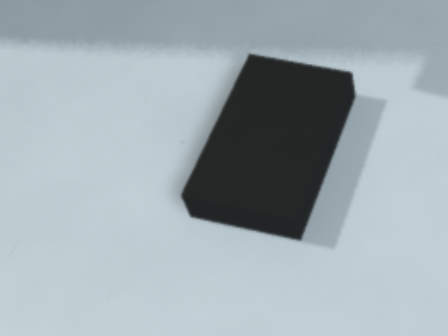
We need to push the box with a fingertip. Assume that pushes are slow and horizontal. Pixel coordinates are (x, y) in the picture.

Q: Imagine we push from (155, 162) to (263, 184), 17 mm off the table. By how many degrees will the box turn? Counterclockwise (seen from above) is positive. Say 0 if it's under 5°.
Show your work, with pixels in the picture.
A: In the picture, it goes mostly right.
The center of mass is at (273, 142). Projected to the push's height, it's at (272, 136).
The push's line passes below the center of mass.
Pushing right, below the center of mass, turns it counterclockwise.
Answer: 33
